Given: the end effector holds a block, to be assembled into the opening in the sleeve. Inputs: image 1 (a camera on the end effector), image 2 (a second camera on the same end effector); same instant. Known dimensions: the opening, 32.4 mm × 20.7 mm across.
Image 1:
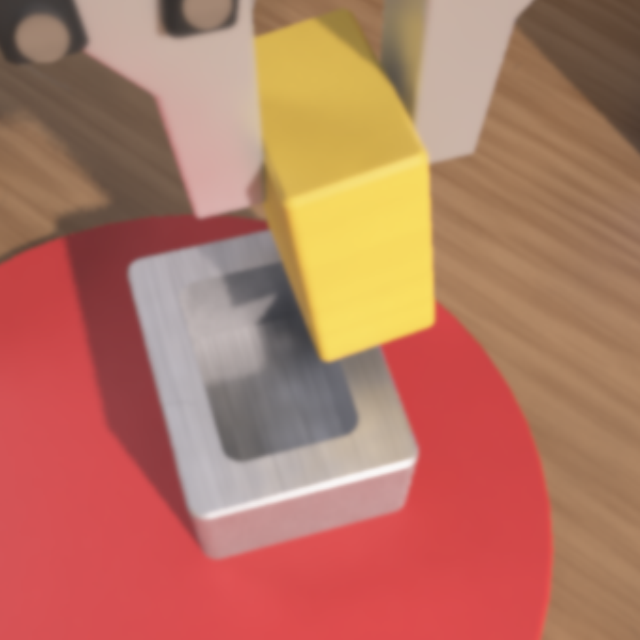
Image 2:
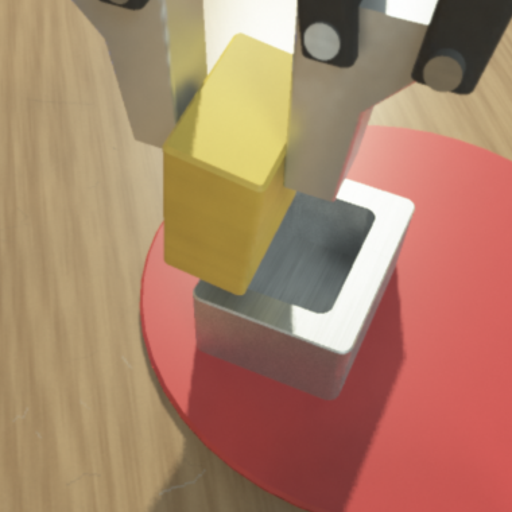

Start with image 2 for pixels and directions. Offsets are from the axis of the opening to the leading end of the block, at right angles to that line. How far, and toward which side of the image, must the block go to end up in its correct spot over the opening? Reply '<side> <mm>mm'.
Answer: right 16.4mm
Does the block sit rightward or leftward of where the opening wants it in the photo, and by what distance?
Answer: Leftward, 16.4 mm
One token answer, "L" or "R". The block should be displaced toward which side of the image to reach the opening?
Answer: R
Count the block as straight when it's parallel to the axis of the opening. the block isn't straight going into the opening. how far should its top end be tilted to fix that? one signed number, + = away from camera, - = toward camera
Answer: +7.9°
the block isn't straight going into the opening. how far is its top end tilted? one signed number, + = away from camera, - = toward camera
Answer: -7.9°
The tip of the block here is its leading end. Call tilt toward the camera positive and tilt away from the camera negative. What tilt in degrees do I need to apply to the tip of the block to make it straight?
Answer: +7.9°
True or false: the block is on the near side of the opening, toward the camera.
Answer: True
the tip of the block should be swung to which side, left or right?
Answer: right
